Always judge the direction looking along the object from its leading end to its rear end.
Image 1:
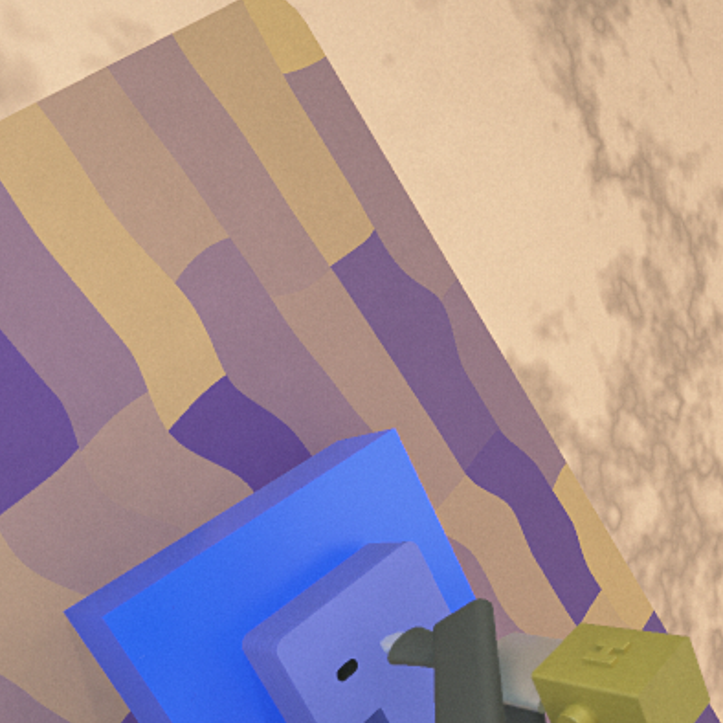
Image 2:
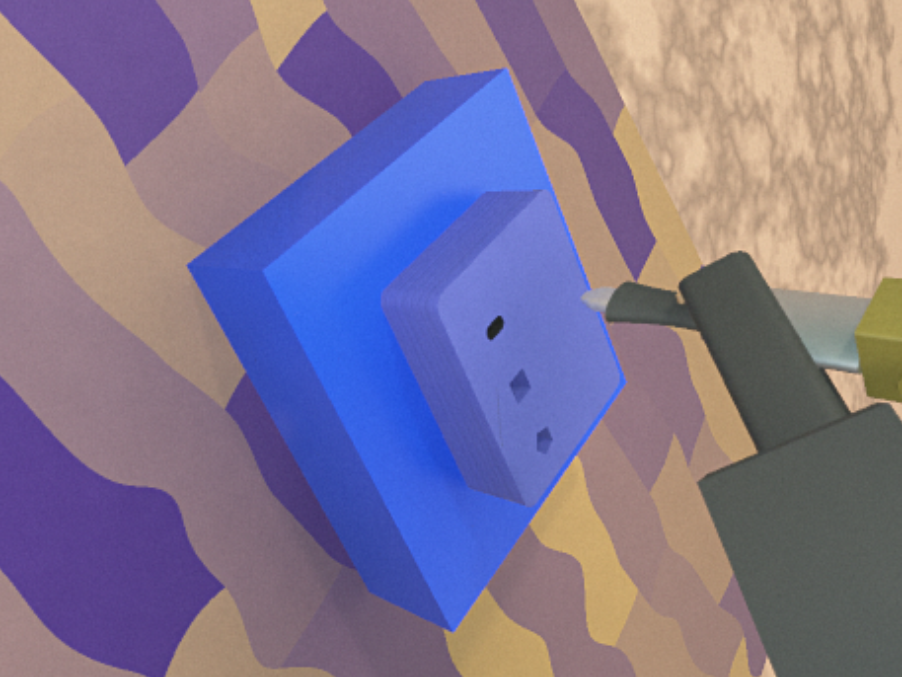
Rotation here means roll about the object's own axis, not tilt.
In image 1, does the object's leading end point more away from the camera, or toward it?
away
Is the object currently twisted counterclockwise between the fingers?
yes
